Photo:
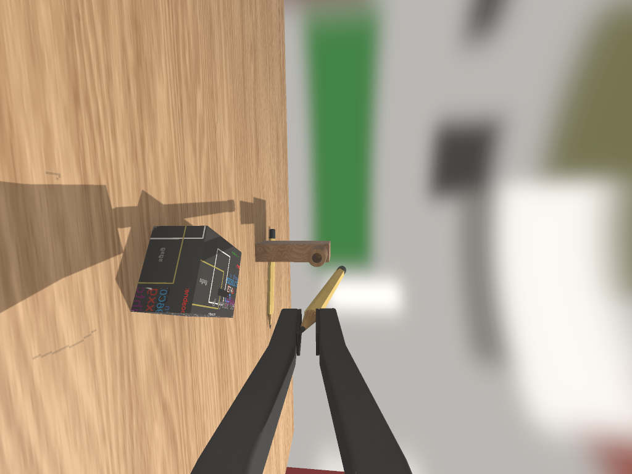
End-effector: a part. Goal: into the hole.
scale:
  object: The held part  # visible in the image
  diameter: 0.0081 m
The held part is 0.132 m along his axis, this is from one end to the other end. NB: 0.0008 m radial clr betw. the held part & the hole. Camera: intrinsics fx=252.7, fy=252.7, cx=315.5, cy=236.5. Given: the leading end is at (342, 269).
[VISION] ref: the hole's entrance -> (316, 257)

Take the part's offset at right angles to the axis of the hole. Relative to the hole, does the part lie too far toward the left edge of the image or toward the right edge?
It lies too far toward the right edge.

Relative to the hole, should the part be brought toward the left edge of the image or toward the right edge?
It should be brought toward the left edge.

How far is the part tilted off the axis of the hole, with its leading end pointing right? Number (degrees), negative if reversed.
8

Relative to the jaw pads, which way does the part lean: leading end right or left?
right

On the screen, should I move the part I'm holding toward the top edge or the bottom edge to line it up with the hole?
top

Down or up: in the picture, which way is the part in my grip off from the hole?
down

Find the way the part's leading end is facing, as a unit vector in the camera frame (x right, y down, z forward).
[0.23, -0.08, 0.97]

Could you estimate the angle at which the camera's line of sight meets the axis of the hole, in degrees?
10°

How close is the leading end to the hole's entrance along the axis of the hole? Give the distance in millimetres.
Can't tell exactly from nearly end-on: probably 0 to 24 mm. A side view would help.

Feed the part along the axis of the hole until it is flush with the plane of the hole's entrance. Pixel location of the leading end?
(341, 267)
